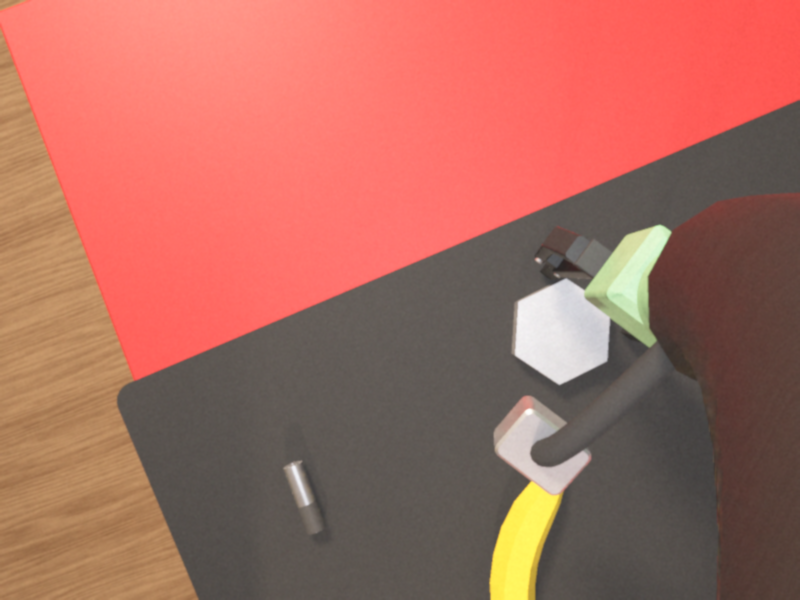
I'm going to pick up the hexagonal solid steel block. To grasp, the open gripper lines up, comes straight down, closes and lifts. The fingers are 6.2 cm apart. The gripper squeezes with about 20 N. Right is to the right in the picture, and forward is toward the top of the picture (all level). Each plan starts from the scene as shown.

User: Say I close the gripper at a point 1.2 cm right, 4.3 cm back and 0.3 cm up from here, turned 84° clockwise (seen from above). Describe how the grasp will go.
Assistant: It slips out as the fingers close.

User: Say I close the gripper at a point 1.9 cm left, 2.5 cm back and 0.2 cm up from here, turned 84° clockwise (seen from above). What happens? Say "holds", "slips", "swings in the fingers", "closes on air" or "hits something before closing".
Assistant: hits something before closing
